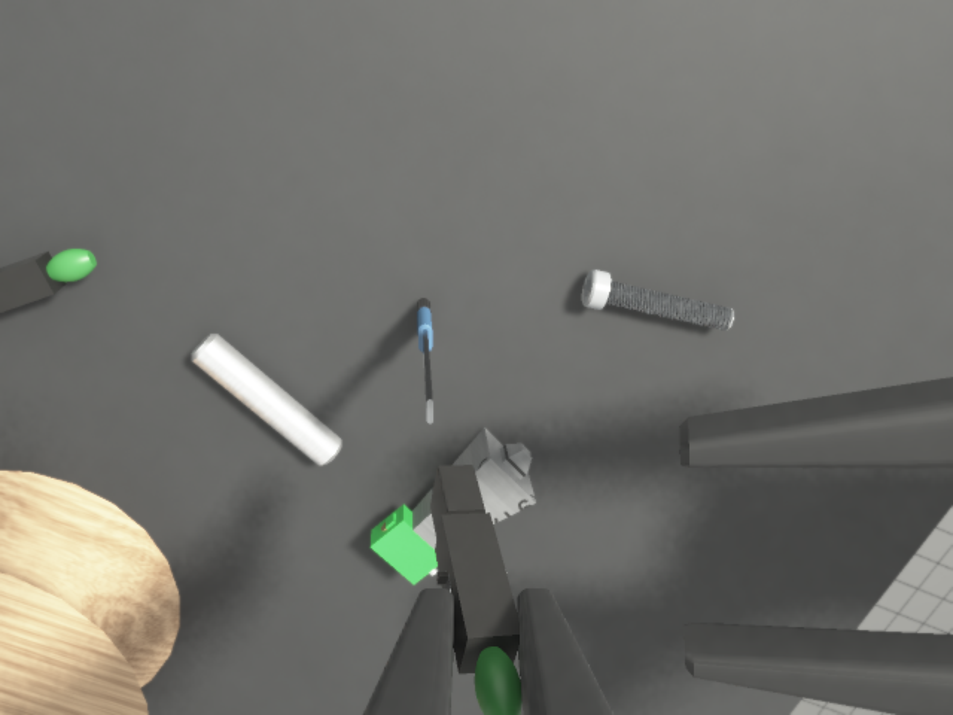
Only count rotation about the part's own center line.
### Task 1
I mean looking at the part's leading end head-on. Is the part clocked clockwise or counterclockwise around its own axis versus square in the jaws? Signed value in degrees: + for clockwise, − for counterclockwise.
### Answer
-9
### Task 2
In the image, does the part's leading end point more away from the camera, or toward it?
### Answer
away
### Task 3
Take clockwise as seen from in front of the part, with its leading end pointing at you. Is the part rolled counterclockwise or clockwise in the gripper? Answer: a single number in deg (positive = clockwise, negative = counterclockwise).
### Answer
-9
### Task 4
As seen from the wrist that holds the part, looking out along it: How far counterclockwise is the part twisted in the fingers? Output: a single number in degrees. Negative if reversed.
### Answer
-9
